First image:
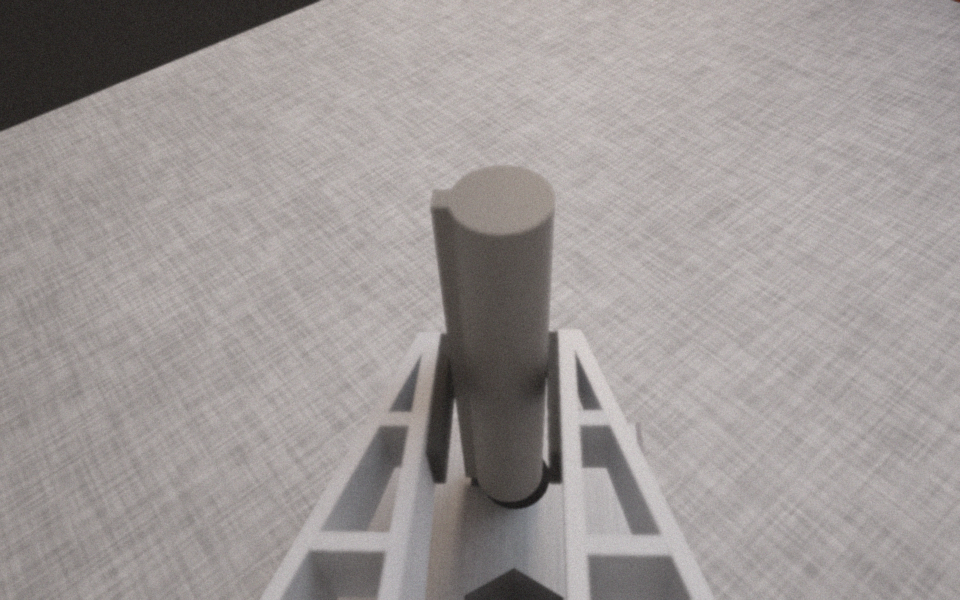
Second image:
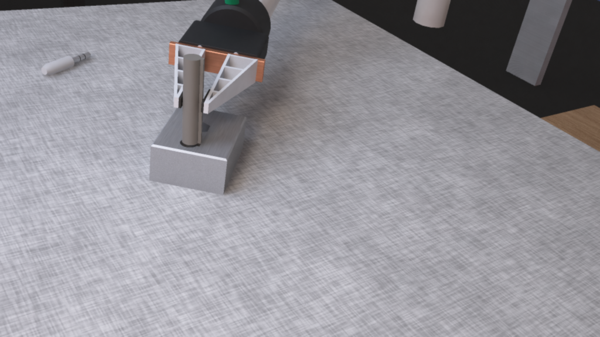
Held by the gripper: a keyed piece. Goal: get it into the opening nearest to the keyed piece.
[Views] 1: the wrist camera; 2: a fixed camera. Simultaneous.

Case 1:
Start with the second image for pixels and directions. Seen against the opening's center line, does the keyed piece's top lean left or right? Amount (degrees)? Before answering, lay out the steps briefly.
Tip at (190, 141)
50 mm back along its center line: (191, 87)
If it were straight, that would be at (194, 87)
The difference has a component of 2.8 px left
At about 1.25 px/mm, that's 2.8 / 1.25 = 2.2 mm
Its top leans asin(2.2 / 50) = 3° that way, so its tip points right
Answer: Left, 3°
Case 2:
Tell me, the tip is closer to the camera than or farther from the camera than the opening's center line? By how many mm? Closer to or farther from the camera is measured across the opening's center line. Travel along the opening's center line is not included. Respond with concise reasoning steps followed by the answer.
The second image: tip at (190, 141), opening at (188, 143)
The first image: tip at (509, 470), opening at (515, 476)
Let g be the gap along the axis, d the offset away from the second image's camera, and s the offset to the right in the second image
s ≈ 1.2 mm
In the second image it looks 1.8 mm out along the axis: 0.86 g + 0.5 d = 1.8
In the first image it looks 1.4 mm out along the axis: 0.46 g - 0.88 d - 0.1 s = 1.4
Solving: g = 2.4 mm, d = -0.5 mm
Answer: Closer, 0.5 mm
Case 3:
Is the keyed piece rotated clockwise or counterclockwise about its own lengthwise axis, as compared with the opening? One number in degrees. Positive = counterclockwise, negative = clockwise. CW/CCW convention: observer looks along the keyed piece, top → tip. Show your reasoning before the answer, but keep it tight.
Across its tip, its midline runs from (181, 139) to (200, 142)
Matched to the opening, that would run from (180, 139) to (200, 142)
So it's rolled about 0°
Answer: 0
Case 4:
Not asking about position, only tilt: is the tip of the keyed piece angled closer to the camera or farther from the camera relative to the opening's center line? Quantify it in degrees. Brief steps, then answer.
Tip at (190, 141)
50 mm back along its center line: (191, 87)
If it were straight, that would be at (194, 87)
The difference has a component of 0.3 px farther from the camera
At about 0.53 px/mm, that's 0.3 / 0.53 = 0.6 mm
Its top leans asin(0.6 / 50) = 1° that way, so its tip points closer to the camera
Answer: Closer, 1°
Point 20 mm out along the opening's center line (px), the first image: (510, 428)
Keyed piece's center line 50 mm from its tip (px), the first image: (505, 323)
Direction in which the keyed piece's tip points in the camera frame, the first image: [0.04, 0.66, 0.75]
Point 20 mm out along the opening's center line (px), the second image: (190, 122)
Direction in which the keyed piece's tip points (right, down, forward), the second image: [-0.11, 0.85, 0.51]
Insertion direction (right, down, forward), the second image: [-0.15, 0.84, 0.52]
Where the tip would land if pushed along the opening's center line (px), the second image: (190, 143)
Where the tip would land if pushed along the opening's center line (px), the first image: (509, 475)
